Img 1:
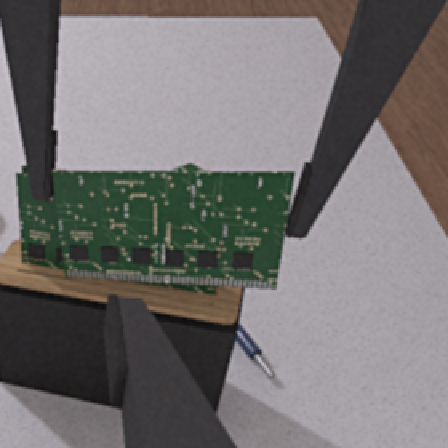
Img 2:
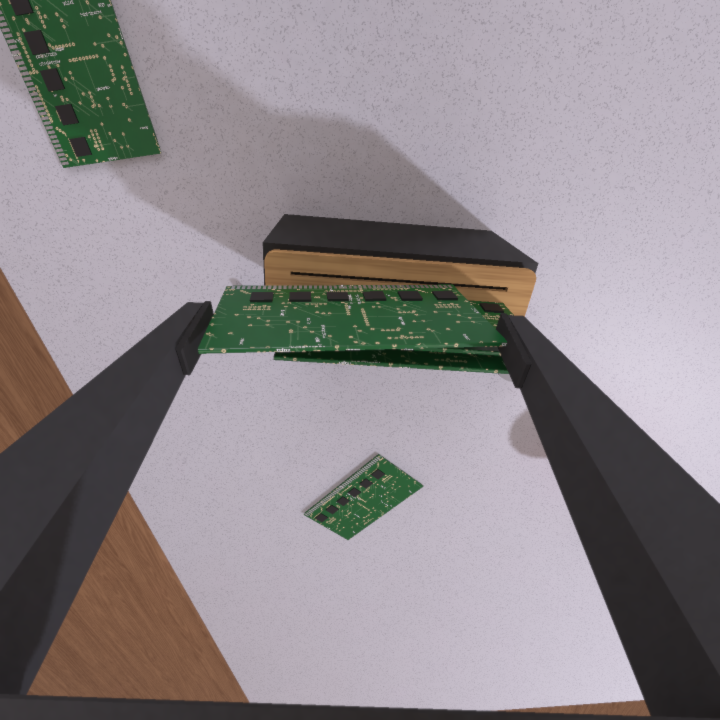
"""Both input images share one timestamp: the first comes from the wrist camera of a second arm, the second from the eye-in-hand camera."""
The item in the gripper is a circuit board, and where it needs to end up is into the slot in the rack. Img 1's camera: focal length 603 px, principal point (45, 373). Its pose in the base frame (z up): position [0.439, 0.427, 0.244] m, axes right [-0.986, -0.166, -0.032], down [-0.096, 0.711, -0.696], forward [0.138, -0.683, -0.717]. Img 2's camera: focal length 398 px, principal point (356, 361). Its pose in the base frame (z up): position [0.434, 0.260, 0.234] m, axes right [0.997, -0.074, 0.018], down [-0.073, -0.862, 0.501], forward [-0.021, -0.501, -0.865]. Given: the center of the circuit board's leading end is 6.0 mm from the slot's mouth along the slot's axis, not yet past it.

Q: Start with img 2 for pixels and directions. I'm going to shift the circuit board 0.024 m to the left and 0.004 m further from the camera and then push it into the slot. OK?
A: Not yet. That move goes the wrong way. Tilt the circuit board's back end 6 deg to the left, pivoting on its leading end. Twist it 2 deg clockwise, as seen from its back end. Shift the circuit board 0.024 m to the right and 0.004 m further from the camera. Then push it straight in.
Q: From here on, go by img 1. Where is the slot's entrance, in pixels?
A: (111, 286)
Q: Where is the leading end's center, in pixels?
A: (165, 282)
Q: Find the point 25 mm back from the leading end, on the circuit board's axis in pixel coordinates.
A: (166, 233)
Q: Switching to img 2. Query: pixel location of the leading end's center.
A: (343, 286)
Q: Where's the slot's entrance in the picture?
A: (400, 281)
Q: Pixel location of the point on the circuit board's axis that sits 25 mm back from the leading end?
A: (350, 311)
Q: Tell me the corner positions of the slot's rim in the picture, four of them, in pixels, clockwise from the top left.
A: (294, 271), (504, 287), (502, 291), (294, 276)
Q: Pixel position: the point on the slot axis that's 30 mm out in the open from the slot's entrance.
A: (410, 309)
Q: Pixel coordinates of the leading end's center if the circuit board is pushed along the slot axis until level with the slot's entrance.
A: (343, 282)
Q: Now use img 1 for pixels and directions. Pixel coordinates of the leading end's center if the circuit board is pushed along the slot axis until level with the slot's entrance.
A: (164, 292)
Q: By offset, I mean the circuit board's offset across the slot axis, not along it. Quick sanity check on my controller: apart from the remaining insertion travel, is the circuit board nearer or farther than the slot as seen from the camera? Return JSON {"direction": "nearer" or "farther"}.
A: {"direction": "nearer"}
